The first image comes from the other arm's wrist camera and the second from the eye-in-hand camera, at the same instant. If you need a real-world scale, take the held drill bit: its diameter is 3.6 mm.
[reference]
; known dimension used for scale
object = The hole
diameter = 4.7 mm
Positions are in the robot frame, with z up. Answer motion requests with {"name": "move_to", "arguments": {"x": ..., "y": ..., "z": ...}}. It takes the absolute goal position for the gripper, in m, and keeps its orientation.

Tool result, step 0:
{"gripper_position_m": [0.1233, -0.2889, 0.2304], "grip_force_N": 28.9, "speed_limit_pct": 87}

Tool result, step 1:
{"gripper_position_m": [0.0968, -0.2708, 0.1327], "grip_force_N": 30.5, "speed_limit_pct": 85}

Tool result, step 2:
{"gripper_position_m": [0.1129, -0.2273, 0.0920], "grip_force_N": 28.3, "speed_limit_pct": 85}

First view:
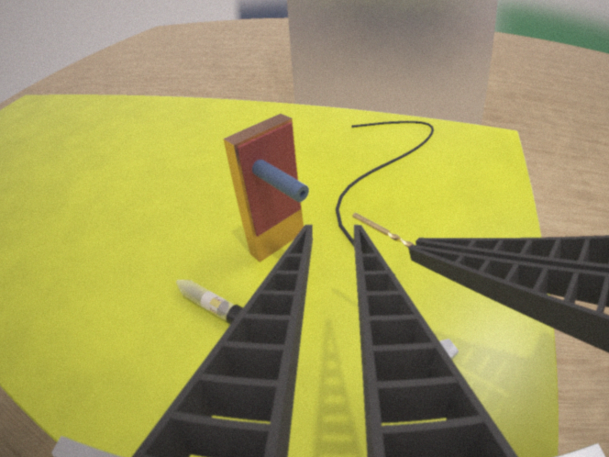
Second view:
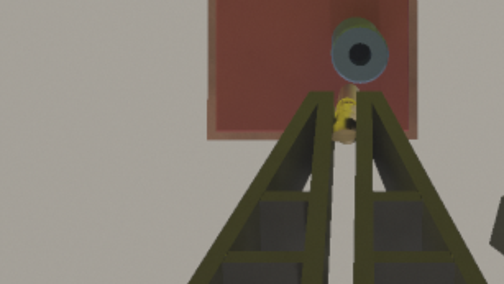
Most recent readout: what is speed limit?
85%
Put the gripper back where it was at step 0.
{"name": "move_to", "arguments": {"x": 0.1233, "y": -0.2889, "z": 0.2304}}
